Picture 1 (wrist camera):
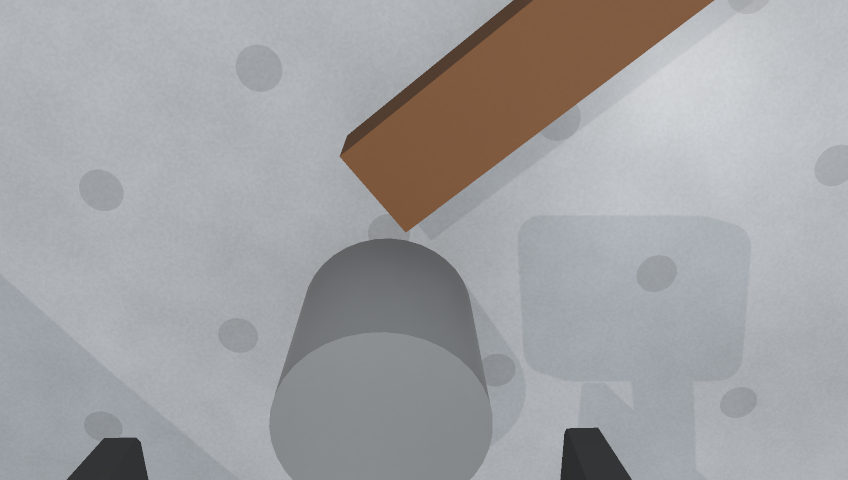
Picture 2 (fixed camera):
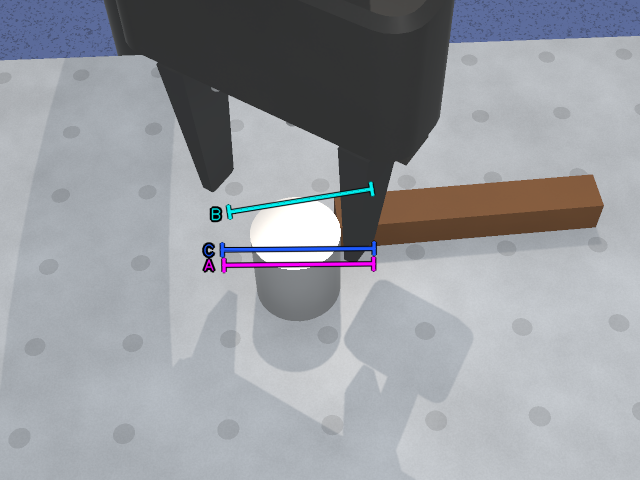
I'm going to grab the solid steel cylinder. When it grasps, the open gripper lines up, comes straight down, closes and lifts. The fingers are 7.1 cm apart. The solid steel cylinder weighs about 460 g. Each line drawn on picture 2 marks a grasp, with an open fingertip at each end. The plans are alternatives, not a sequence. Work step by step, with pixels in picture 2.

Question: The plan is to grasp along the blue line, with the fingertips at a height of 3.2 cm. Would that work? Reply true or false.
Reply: Open fingertips: (222, 249) and (374, 248)
Way in: clear.
The fingers overlap it by 1.2 cm from their tips.
Width at the pads: 4.1 cm
Once gripped, the pads press on it head-on.
Weight: about 460 g
Center of mass: (296, 259), 0.1 cm horizontally from the middle of where it's gripped
The pads can hold that.
Answer: true

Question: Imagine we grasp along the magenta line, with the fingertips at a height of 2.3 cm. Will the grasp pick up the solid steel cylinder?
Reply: Open fingertips: (223, 265) and (373, 263)
Way in: clear.
The fingers overlap it by 2.1 cm from their tips.
Width at the pads: 4.1 cm
Once gripped, the pads press on it head-on.
Weight: about 460 g
Center of mass: (296, 259), 0.3 cm horizontally from the middle of where it's gripped
The pads can hold that.
Answer: Yes.
